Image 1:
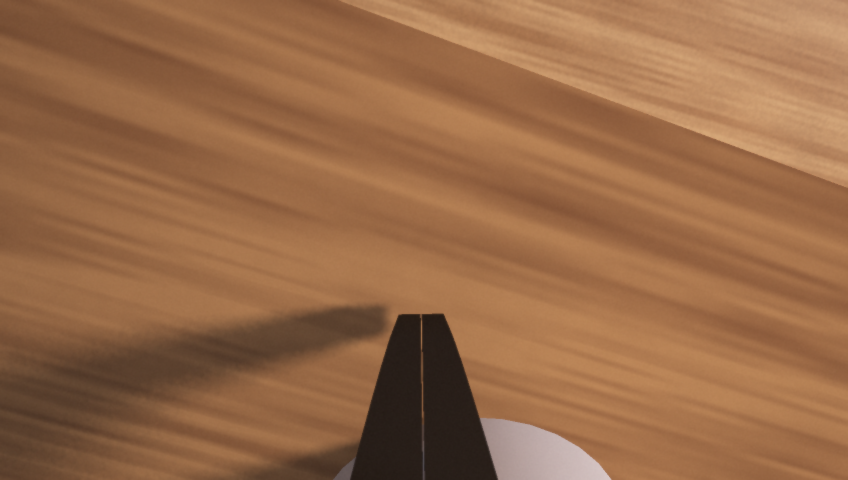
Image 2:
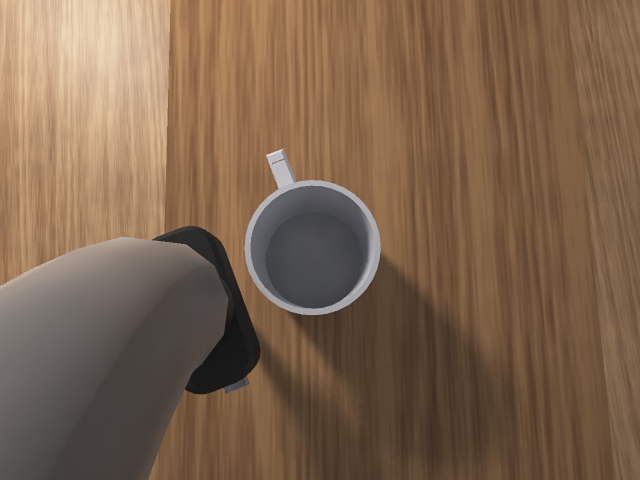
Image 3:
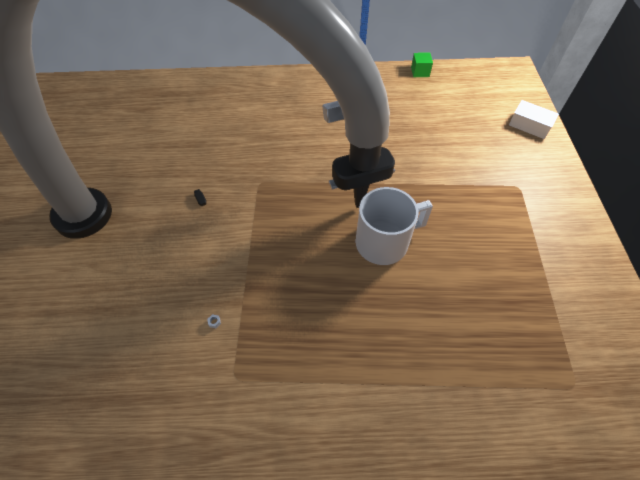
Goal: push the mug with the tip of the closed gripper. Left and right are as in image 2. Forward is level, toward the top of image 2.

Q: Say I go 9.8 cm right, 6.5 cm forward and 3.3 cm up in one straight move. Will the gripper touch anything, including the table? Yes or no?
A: Yes
